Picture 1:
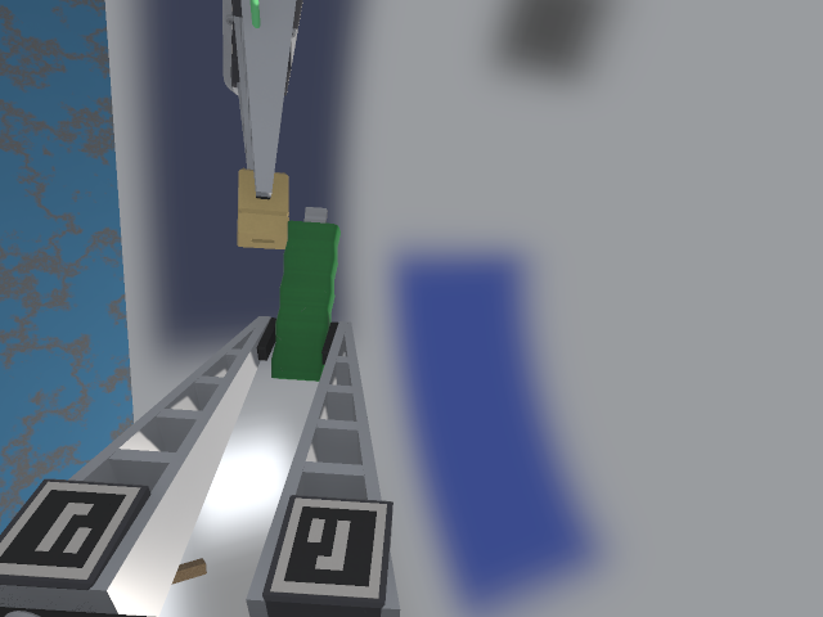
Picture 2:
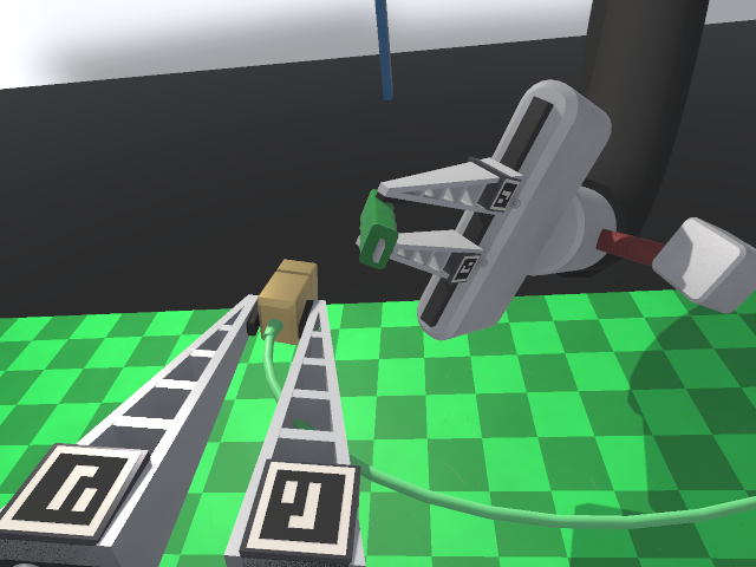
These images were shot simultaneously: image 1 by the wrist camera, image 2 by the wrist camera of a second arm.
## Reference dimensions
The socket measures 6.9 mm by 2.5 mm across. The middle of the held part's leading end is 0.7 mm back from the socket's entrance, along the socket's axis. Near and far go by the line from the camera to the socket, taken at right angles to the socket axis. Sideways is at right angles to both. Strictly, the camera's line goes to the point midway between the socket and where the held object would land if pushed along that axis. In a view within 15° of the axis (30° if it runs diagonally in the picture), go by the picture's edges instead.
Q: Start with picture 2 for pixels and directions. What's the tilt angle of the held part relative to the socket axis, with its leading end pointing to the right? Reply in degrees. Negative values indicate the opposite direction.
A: 8
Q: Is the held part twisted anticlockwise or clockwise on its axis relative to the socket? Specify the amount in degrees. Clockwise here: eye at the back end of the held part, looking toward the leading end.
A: Anticlockwise, 19°
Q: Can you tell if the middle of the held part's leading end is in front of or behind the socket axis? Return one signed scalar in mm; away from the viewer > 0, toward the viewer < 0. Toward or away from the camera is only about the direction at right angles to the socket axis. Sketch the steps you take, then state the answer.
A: Picture 2: leading end at (379, 254), socket at (301, 281)
Picture 1: leading end at (316, 208), socket at (262, 241)
Let g be the gap along the axis, d the offset away from picture 2's camera, and s the offset to the right in picture 2
s ≈ 18.8 mm
In picture 2 it looks 19.1 mm out along the axis: 0.6 g - 0.8 d + 0.08 s = 19.1
In picture 1 it looks -10.1 mm out along the axis: 0.9 g + 0.13 d - 0.42 s = -10.1
Solving: g = 0.7 mm, d = -21.5 mm
Answer: -21.5
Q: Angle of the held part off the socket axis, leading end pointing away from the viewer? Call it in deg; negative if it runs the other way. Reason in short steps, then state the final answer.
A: Leading end at (379, 254)
30 mm back along its center line: (376, 222)
If it were straight, that would be at (392, 215)
The difference has a component of 12.0 px away from the viewer
At about 2.48 px/mm, that's 12.0 / 2.48 = 4.8 mm
Its back end leans asin(4.8 / 30) = 9° that way, so its leading end points toward the viewer
Answer: -9
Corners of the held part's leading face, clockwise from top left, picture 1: (305, 206), (326, 208), (327, 210), (306, 208)
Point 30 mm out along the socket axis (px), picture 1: (262, 329)
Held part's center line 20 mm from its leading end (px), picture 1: (309, 275)
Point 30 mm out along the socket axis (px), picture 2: (324, 240)
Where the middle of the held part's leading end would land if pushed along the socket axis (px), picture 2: (378, 255)
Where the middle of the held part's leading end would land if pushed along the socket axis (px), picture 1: (316, 206)
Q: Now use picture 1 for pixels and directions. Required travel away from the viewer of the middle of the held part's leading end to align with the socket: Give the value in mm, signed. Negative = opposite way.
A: 23.6
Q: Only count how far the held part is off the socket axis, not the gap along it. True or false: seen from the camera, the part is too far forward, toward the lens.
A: True
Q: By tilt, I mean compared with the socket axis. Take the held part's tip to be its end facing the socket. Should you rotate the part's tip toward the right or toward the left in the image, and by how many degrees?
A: Toward the left, 7°
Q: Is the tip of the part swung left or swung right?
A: It's swung right.
